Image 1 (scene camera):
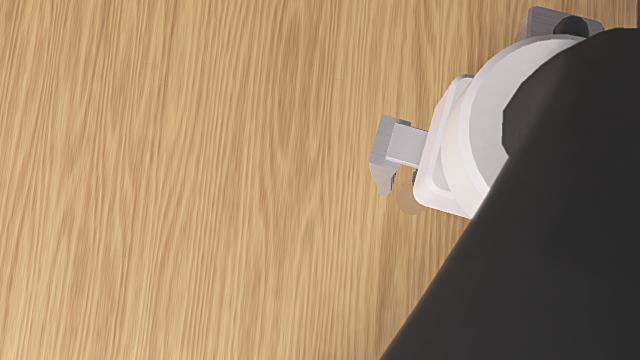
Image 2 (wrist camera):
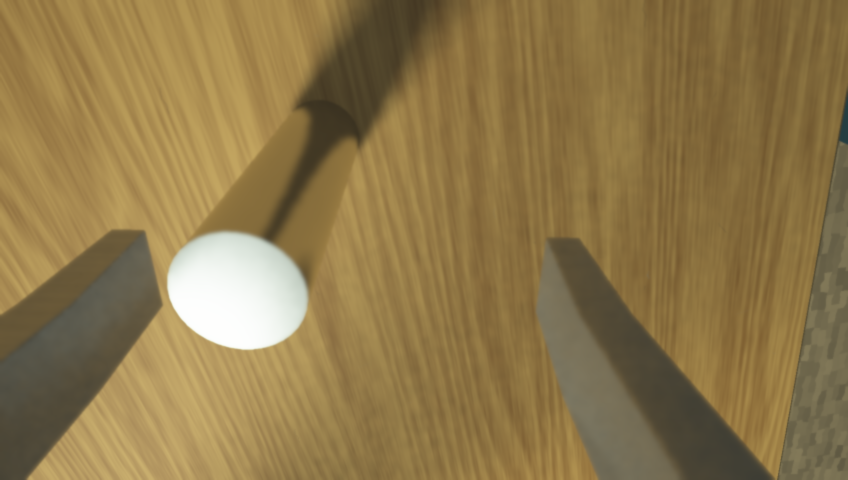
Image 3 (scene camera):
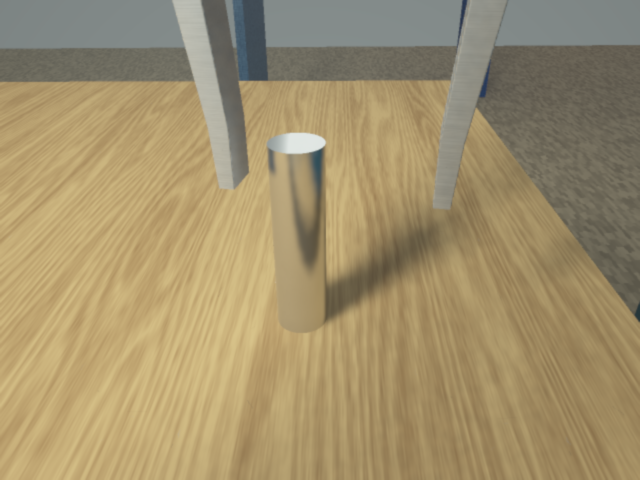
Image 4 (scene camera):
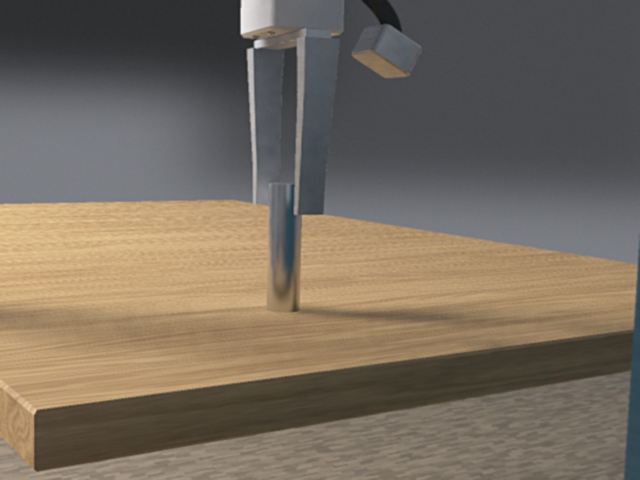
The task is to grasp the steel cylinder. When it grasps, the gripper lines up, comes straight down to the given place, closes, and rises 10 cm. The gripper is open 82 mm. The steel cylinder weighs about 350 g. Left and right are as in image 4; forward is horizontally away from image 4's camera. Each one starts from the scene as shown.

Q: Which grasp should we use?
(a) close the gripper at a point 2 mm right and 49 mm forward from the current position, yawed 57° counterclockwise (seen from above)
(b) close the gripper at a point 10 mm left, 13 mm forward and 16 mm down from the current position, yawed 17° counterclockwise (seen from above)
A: (b)

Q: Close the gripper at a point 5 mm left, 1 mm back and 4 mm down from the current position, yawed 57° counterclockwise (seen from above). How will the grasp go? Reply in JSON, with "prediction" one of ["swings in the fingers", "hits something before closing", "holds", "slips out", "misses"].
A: {"prediction": "slips out"}

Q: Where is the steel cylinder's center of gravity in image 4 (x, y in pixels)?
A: (284, 247)

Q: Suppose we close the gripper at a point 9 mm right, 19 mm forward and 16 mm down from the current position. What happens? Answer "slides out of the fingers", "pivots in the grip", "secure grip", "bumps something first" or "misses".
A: secure grip

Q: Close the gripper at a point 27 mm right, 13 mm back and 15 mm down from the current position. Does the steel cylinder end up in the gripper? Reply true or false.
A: false

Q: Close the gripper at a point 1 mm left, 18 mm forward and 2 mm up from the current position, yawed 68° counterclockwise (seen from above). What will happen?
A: It's held firmly, and lifts cleanly.
